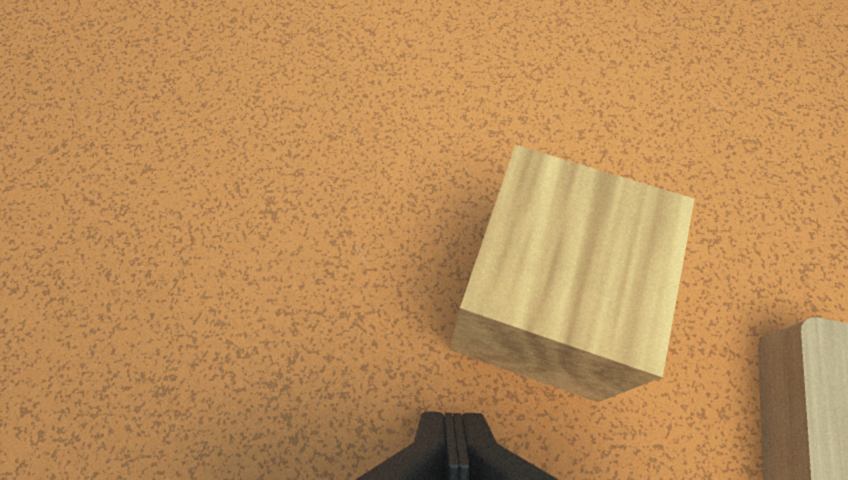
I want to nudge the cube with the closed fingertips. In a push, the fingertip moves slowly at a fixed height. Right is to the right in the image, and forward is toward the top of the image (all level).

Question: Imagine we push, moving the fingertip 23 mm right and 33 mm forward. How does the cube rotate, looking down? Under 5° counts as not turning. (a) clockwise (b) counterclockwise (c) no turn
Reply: c
